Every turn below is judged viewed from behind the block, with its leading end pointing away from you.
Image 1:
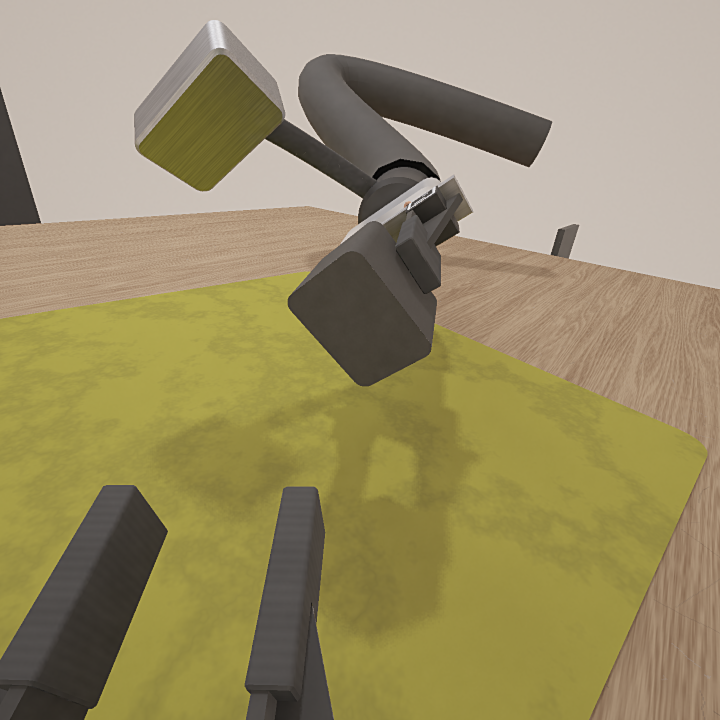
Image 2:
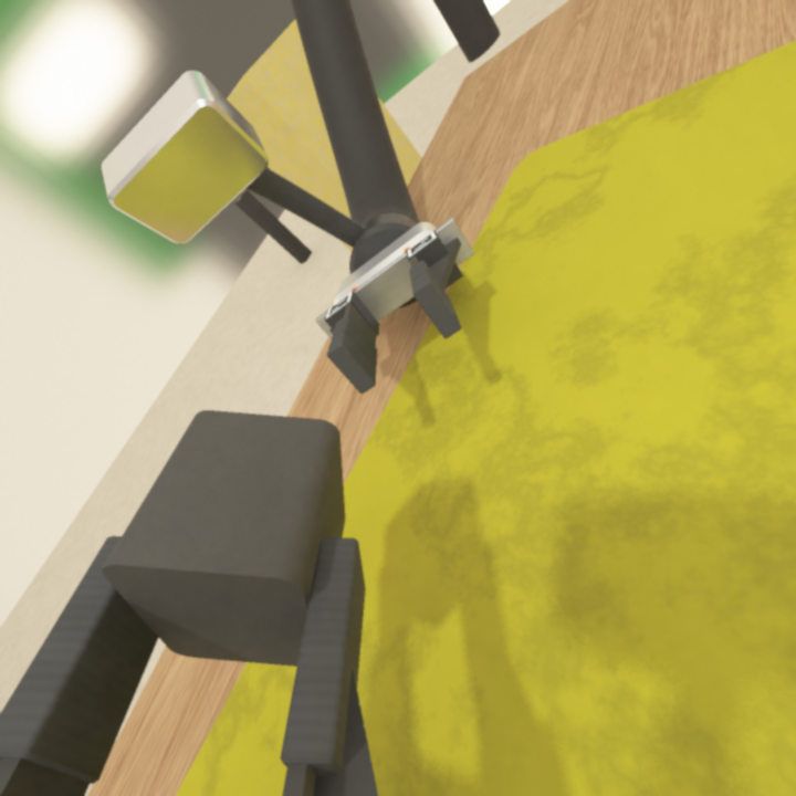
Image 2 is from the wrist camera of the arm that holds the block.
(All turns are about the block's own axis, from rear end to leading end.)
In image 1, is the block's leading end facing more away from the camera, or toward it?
Toward

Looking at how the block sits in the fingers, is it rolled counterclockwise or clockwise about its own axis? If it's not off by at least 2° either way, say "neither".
Clockwise
